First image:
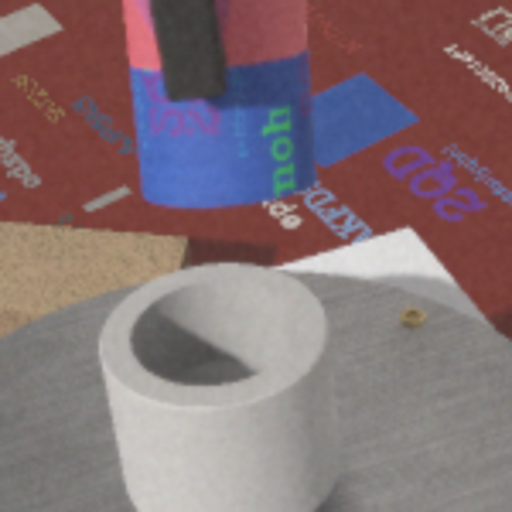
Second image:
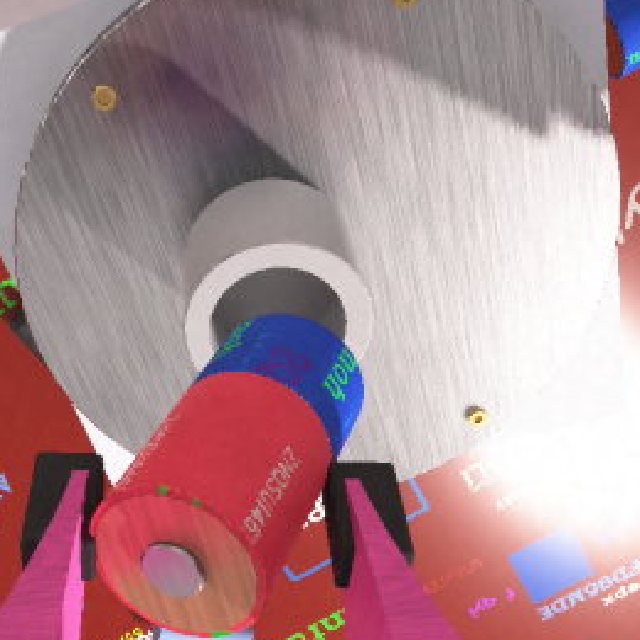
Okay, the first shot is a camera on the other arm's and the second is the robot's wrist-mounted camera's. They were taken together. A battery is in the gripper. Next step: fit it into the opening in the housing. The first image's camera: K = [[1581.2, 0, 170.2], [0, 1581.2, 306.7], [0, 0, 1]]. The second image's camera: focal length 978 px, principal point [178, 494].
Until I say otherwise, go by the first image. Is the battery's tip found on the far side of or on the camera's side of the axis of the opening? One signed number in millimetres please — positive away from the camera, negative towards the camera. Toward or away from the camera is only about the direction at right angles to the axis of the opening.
-0.3
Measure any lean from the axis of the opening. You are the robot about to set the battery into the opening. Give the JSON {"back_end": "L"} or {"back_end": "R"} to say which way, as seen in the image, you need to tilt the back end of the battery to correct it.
{"back_end": "L"}
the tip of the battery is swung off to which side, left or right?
left
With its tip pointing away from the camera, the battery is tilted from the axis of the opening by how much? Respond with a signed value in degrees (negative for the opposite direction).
-22
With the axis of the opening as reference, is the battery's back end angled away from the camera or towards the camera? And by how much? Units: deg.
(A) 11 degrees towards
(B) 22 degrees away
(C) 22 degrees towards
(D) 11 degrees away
B
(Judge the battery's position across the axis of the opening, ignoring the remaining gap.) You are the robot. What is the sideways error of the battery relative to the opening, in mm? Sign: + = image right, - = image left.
+5.4 mm
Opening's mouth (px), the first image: [213, 331]
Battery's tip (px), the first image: [229, 189]
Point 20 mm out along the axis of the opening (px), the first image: [198, 229]
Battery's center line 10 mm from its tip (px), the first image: [224, 122]
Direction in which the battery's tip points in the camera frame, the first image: [0.09, 0.96, 0.27]
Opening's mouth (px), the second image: [277, 329]
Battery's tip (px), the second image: [289, 382]
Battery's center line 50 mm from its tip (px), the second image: [174, 566]
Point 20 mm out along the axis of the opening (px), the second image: [284, 387]
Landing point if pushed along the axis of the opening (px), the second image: [279, 305]
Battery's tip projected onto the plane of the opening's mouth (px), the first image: [247, 327]
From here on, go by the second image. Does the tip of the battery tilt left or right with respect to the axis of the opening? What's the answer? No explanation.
Right
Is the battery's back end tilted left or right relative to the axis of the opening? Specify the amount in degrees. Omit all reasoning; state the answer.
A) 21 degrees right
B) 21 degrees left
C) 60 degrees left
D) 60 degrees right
B
